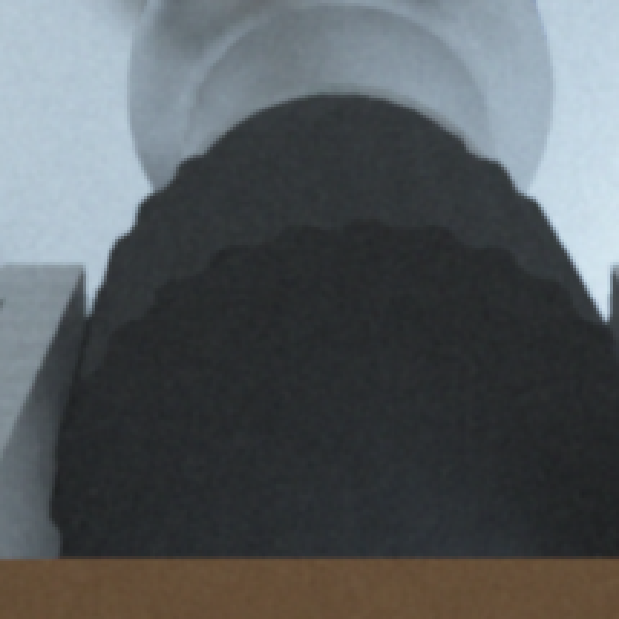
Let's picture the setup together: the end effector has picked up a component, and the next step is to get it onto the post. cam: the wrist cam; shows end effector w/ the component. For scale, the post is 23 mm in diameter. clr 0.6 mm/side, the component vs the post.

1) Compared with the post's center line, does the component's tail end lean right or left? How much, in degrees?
3° right
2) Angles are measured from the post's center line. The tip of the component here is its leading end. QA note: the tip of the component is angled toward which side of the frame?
Left
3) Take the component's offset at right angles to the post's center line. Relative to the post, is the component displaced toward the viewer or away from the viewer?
Toward the viewer
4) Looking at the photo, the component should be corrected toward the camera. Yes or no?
No
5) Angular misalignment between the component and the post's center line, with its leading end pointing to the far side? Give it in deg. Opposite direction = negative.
6
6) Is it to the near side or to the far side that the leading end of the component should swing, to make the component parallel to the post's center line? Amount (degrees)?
6° to the near side
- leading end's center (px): (338, 348)
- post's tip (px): (338, 251)
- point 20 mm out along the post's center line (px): (336, 407)
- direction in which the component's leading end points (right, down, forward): [-0.05, -0.31, 0.95]
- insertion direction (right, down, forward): [0.00, -0.41, 0.91]
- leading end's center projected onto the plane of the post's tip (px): (339, 241)
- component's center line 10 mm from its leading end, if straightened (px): (337, 440)
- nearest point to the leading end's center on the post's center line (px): (336, 360)
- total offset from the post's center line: 0.1 cm
